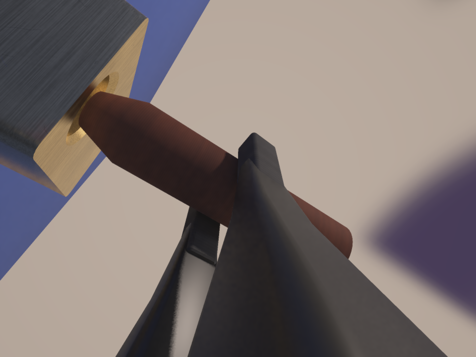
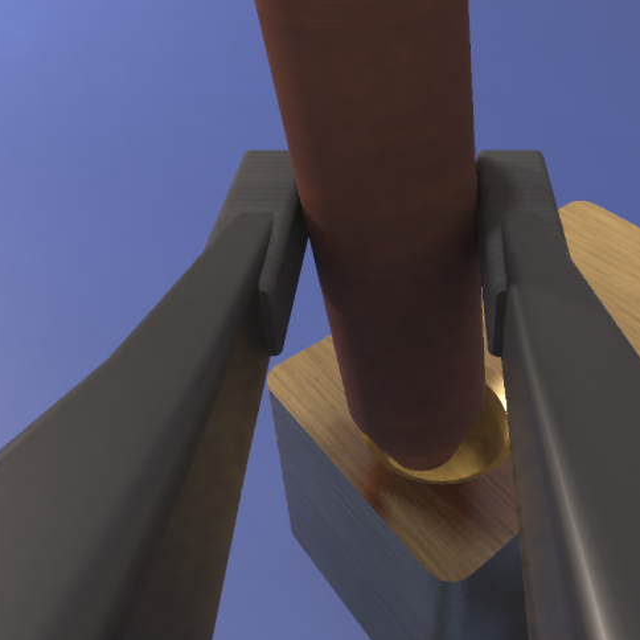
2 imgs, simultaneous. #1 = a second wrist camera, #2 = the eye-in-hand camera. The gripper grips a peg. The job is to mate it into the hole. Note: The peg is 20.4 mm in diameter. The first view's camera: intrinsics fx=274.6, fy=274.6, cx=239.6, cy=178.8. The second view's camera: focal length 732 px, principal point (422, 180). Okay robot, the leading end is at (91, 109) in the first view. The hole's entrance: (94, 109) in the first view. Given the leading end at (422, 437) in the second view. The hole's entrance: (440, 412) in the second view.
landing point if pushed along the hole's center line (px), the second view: (422, 440)
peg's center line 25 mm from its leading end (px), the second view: (408, 329)
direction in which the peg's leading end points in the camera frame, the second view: [0.08, 0.80, 0.60]
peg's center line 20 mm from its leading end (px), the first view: (155, 147)
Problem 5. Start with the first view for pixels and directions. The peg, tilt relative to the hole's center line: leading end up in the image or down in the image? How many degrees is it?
1.3° down
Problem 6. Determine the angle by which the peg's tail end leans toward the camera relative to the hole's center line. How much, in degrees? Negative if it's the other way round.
6.5
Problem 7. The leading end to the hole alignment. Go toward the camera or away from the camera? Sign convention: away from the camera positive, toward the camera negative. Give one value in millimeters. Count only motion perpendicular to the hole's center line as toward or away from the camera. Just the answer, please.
6.1
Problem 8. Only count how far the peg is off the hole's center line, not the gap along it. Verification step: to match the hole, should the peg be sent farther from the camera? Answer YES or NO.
YES
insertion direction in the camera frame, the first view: [-0.79, -0.52, -0.32]
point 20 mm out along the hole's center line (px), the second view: (441, 321)
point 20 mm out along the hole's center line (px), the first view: (153, 146)
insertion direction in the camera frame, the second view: [0.00, 0.85, 0.53]
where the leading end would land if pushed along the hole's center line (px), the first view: (89, 107)
